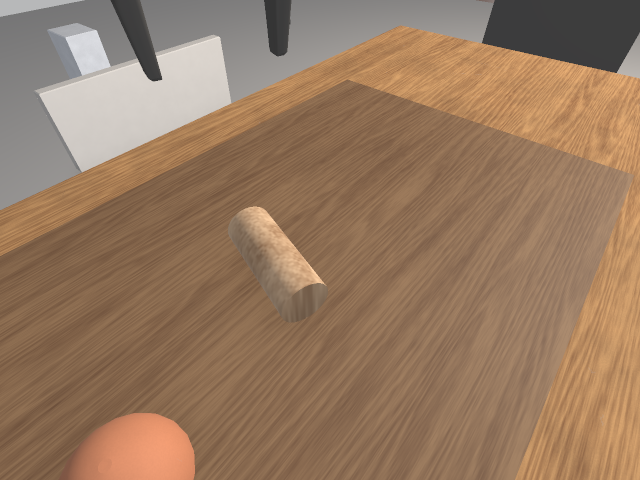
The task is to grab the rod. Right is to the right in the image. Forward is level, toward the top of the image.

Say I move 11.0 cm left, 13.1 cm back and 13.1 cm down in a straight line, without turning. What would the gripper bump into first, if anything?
Nothing
